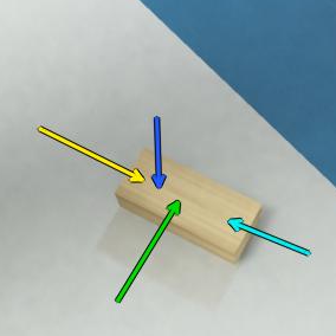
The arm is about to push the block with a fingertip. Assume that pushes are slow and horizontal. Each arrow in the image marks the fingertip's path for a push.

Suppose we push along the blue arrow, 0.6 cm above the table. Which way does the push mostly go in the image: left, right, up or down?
down

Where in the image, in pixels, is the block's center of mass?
(189, 205)

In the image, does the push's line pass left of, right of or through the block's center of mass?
Left of it

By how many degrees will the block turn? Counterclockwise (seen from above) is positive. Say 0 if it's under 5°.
28
